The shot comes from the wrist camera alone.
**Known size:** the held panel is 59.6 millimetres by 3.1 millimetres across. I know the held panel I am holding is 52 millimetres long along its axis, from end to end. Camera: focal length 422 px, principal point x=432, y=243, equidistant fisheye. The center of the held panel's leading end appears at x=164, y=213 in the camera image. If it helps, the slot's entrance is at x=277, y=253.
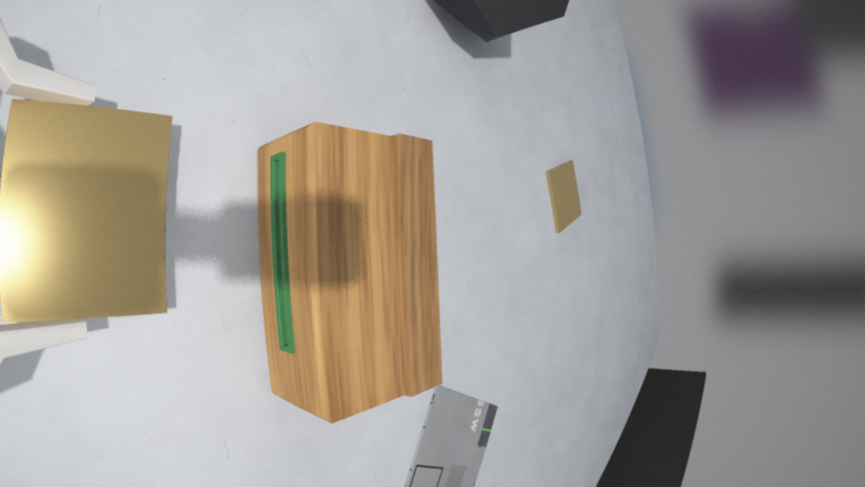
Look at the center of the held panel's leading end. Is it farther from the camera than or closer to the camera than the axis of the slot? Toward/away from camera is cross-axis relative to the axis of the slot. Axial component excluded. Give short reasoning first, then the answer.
Leading end at x=164, y=213, slot at x=277, y=253
Gap along the axis ≈ 34.5 mm
Pushed straight in, it lands at x=261, y=213
Its miss has a component of 15.4 px farther from the camera
Scale that way ≈ 1.38 px/mm
Offset = 15.4 / 1.38 = 11.2 mm
So: Farther
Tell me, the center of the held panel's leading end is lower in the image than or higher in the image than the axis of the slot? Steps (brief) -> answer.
Leading end at x=164, y=213, slot at x=277, y=253
Gap along the axis ≈ 34.5 mm
Pushed straight in, it lands at x=261, y=213
Its miss has a component of 40.6 px up in the image
Scale that way ≈ 3.04 px/mm
Offset = 40.6 / 3.04 = 13.4 mm
So: Higher
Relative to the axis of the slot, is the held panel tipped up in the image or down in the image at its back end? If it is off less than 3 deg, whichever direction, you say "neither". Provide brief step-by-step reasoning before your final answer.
Leading end at x=164, y=213
50 mm back along its center line: x=7, y=209
If it were straight, that would be at x=6, y=216
The difference has a component of 6.8 px up in the image
At about 3.77 px/mm, that's 6.8 / 3.77 = 1.8 mm
Its back end leans asin(1.8 / 50) = 2° that way, so its leading end points down in the image
So: neither
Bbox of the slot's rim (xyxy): [273, 159, 287, 346]
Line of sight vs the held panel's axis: 77 deg
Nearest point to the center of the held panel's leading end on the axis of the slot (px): x=174, y=259
